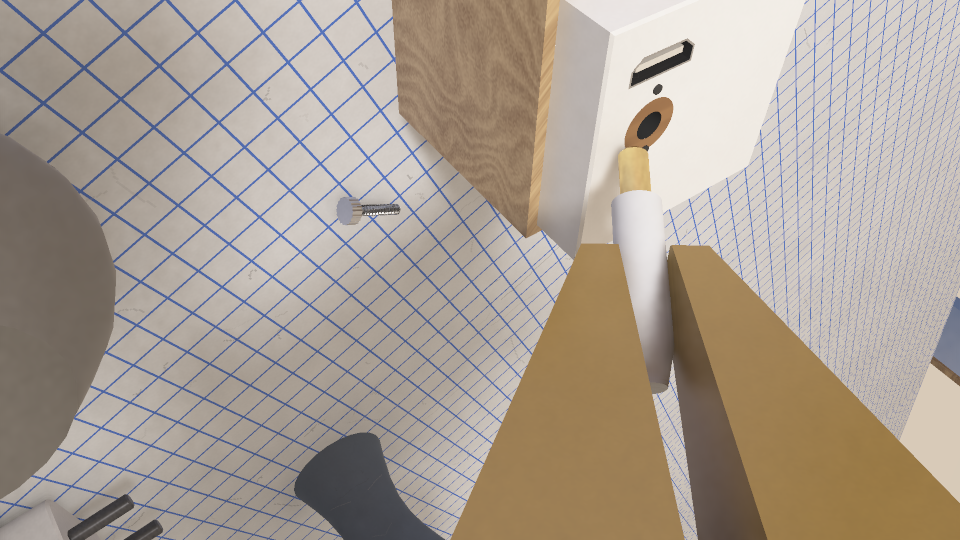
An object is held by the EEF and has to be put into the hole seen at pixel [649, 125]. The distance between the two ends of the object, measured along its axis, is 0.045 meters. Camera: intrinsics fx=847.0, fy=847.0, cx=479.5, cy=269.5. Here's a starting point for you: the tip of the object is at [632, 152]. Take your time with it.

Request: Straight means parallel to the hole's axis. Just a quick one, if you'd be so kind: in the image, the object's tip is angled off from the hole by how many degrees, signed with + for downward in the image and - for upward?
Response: -36°
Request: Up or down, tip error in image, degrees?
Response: Up 36°
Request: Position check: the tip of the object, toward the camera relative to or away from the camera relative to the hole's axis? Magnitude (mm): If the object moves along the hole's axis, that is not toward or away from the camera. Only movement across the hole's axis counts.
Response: Toward, 2 mm
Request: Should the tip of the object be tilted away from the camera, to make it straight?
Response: No
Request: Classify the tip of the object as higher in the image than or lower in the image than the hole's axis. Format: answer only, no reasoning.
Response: Lower
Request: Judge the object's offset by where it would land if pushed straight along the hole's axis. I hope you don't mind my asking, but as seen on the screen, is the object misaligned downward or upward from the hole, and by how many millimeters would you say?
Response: Downward, 6 mm
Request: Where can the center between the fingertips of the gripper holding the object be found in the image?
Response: [640, 263]
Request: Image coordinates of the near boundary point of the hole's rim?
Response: [642, 120]
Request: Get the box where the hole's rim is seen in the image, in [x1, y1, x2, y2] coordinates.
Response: [636, 111, 661, 139]
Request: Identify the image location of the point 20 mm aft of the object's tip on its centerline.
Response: [639, 248]
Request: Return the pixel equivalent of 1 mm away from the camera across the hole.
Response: 2.7
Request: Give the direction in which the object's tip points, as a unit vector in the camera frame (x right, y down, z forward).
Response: [0.02, -0.89, 0.45]
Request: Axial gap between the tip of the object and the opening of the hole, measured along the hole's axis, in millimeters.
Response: 2 mm
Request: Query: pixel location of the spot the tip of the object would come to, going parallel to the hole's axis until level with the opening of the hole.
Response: [624, 145]
